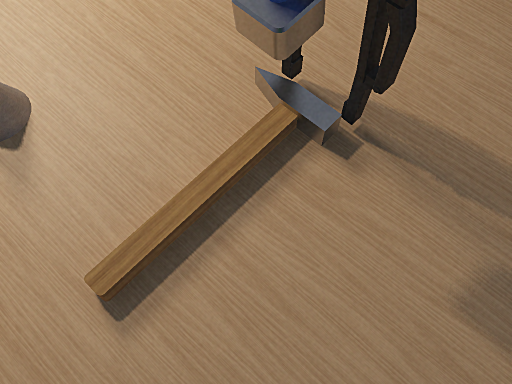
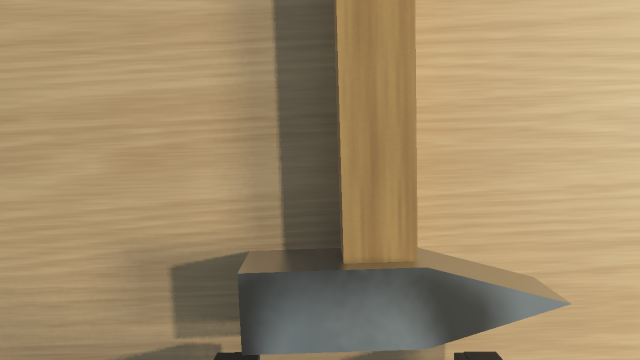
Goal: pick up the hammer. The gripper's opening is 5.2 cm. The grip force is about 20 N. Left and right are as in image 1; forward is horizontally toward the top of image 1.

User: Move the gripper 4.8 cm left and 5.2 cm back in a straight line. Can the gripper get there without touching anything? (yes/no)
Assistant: no
